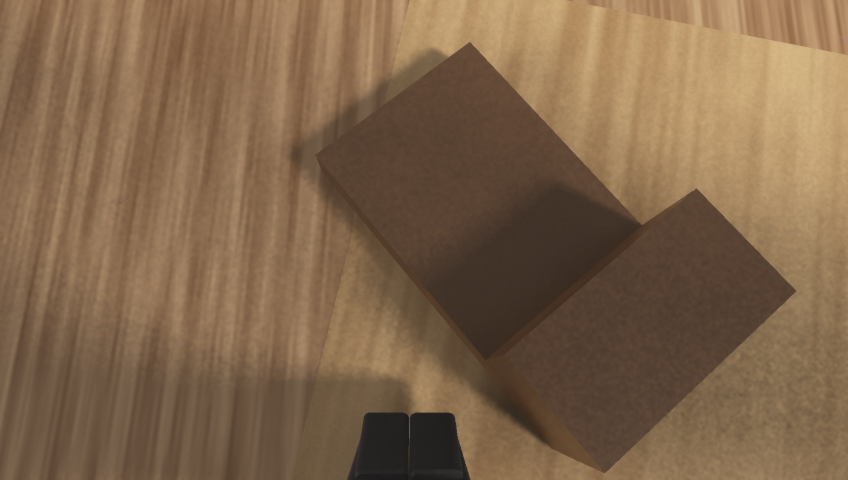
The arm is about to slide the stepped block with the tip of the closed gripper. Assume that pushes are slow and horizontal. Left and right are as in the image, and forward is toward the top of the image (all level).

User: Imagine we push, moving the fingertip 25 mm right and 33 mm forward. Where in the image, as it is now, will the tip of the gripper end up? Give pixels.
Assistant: [516, 314]

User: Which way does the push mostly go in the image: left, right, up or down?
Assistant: up

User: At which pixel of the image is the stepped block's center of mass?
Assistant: [550, 269]

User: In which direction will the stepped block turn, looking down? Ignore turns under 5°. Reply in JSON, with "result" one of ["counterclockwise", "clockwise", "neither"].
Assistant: {"result": "neither"}

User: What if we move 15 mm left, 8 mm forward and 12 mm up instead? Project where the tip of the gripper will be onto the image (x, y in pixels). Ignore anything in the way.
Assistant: [332, 428]

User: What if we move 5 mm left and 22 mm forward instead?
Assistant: [385, 361]
